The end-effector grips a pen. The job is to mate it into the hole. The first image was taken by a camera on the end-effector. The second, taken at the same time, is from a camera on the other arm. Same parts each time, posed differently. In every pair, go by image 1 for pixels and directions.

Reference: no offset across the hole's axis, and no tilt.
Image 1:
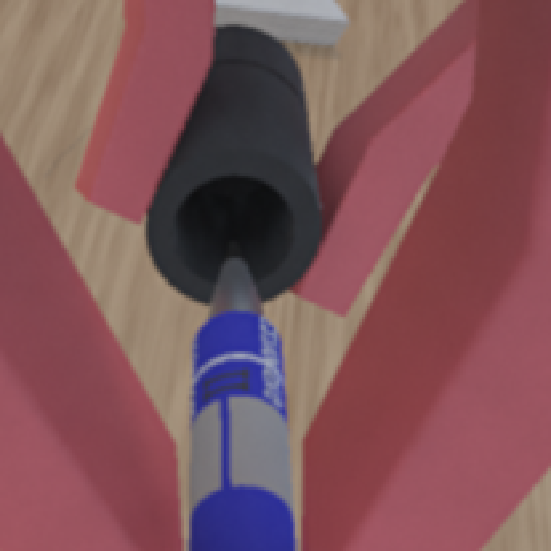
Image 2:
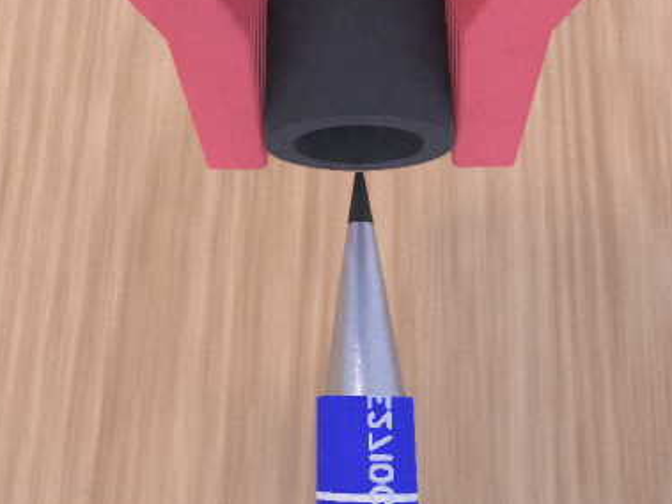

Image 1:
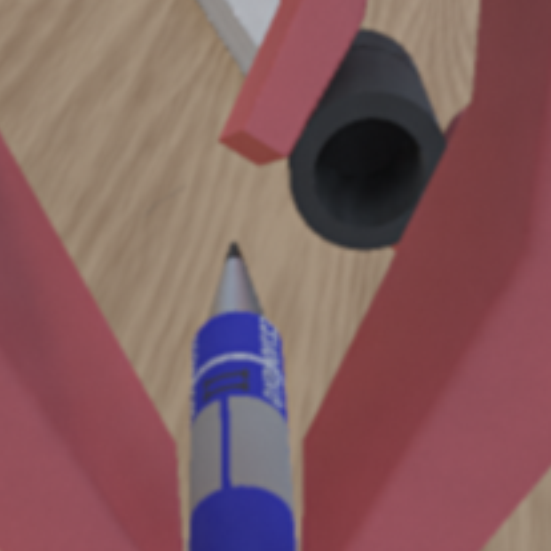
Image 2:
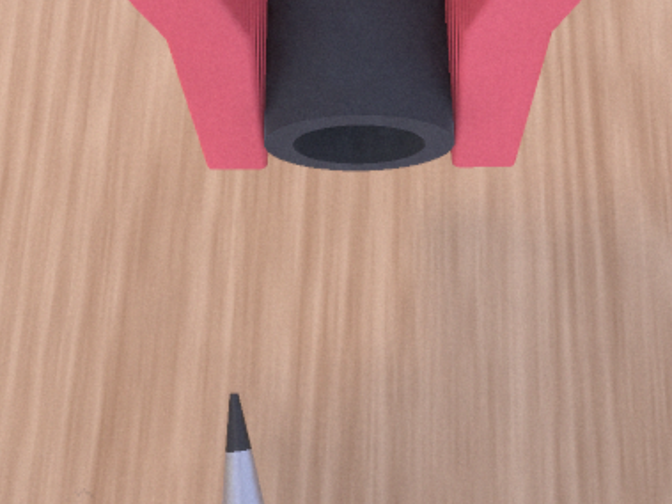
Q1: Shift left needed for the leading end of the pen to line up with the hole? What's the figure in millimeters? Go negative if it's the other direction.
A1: -20

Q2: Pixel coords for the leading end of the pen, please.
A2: [233, 244]

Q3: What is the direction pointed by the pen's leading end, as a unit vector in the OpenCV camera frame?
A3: [0.03, -0.67, 0.74]

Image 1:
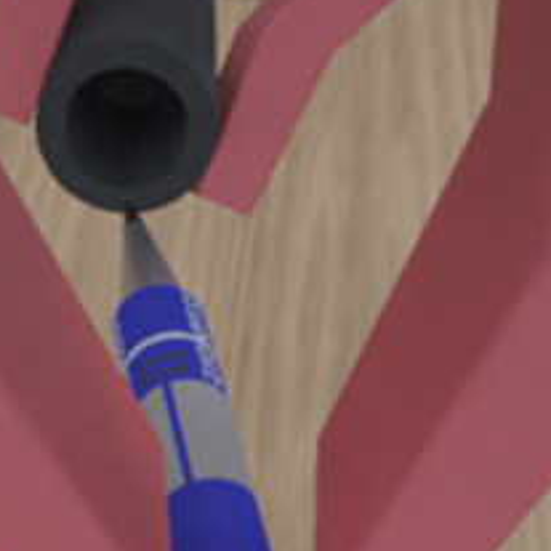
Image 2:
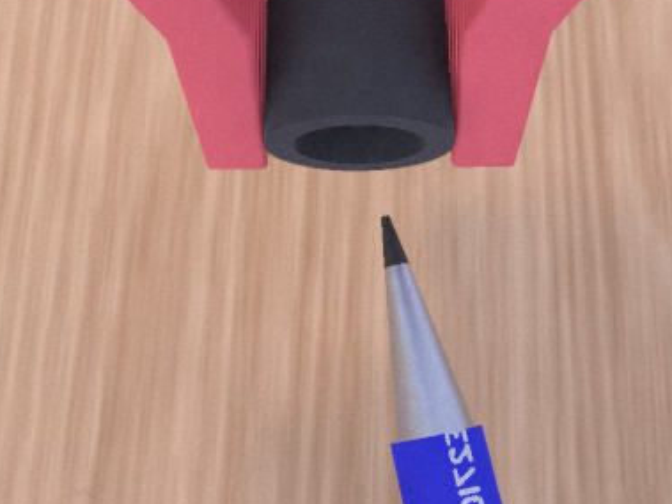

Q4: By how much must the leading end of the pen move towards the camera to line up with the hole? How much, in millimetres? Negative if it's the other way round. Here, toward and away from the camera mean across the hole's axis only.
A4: 7

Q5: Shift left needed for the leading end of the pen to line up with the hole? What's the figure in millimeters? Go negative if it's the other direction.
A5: 1

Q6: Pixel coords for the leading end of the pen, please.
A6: [128, 205]

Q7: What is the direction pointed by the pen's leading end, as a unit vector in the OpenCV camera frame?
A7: [-0.14, -0.72, 0.68]
